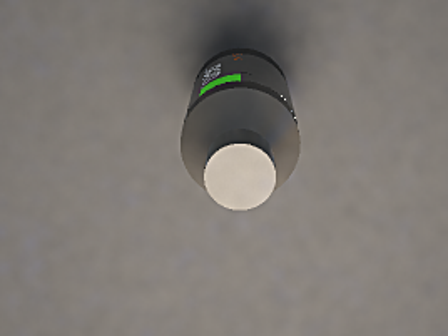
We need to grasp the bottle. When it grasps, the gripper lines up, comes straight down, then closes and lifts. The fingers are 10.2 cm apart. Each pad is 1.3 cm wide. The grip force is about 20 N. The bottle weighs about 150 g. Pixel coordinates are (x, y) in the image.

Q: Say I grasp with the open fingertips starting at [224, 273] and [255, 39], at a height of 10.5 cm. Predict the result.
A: It's held firmly, and lifts cleanly.
